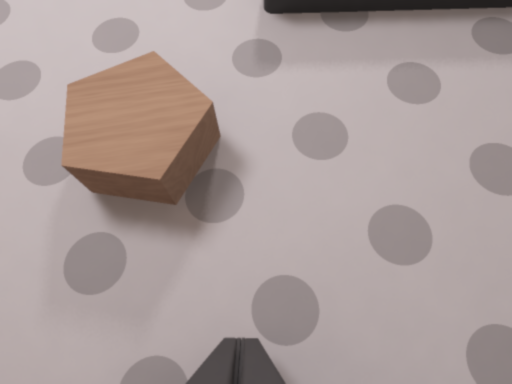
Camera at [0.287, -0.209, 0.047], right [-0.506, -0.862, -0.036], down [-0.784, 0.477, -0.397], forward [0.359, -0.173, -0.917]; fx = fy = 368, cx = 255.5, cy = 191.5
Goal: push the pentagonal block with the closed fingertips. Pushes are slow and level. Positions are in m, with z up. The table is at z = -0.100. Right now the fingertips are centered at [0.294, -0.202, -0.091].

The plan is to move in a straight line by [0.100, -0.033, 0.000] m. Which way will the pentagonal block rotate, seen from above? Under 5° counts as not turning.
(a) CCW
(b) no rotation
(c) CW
a

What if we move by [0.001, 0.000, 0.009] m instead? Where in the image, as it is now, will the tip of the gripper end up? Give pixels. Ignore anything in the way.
[238, 341]

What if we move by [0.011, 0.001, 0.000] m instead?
[222, 316]

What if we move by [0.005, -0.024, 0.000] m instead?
[290, 294]

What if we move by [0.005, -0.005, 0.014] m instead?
[243, 321]

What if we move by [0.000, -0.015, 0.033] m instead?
[280, 311]
